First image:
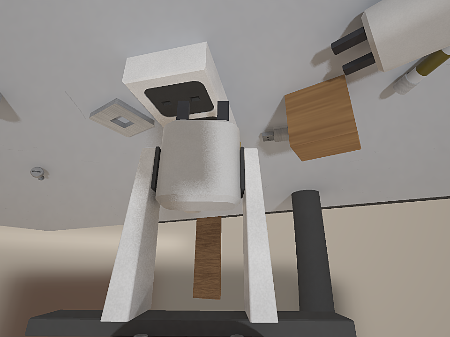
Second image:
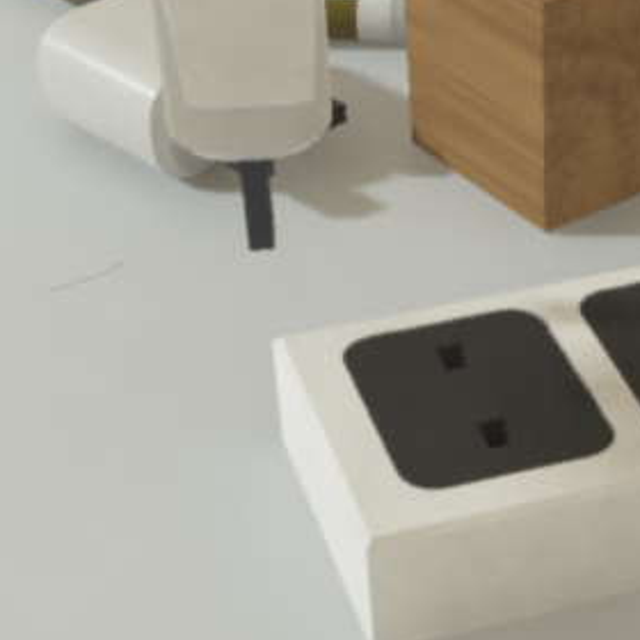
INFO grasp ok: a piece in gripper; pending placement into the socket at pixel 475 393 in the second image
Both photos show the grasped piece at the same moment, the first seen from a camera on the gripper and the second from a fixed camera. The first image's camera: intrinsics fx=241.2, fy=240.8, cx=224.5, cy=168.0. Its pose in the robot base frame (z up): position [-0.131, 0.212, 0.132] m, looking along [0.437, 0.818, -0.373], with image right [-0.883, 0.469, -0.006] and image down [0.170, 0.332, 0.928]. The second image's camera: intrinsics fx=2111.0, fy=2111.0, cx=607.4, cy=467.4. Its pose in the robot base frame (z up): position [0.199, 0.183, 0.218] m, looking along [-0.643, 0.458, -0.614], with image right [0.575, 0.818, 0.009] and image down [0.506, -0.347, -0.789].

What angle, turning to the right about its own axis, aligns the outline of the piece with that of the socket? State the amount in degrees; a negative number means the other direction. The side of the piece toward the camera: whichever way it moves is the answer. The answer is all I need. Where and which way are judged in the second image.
13
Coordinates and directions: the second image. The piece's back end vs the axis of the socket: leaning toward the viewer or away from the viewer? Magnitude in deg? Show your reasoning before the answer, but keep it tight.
Tip at [262, 204]
10 mm back along its center line: [256, 148]
If it were straight, that would be at [256, 148]
The difference has a component of 0.0 px toward the viewer
At about 3.18 px/mm, that's 0.0 / 3.18 = 0.0 mm
Its back end leans asin(0.0 / 10) = 0° that way
Answer: 0°
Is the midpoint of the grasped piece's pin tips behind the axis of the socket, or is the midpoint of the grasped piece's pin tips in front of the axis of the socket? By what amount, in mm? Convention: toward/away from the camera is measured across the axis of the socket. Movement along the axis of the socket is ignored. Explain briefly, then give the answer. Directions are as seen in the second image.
The second image: tip at [262, 204], socket at [475, 393]
The first image: tip at [203, 102], socket at [180, 101]
Let g be the gap along the axis, d the offset away from the second image's camera, and s the offset to the right in the second image
s ≈ -31.2 mm
In the second image it looks 30.9 mm out along the axis: 0.81 g + 0.58 d + 0.03 s = 30.9
In the first image it looks 12.7 mm across the axis (right is positive): 0.97 d + 0.23 s = 12.7
Solving: g = 24.6 mm, d = 20.5 mm
Answer: 20.5 mm behind
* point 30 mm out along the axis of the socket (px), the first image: [177, 137]
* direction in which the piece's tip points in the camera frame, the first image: [0.01, -0.93, 0.37]
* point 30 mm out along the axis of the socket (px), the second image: [469, 231]
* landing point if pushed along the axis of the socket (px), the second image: [276, 334]
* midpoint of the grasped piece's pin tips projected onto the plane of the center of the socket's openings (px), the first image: [205, 68]
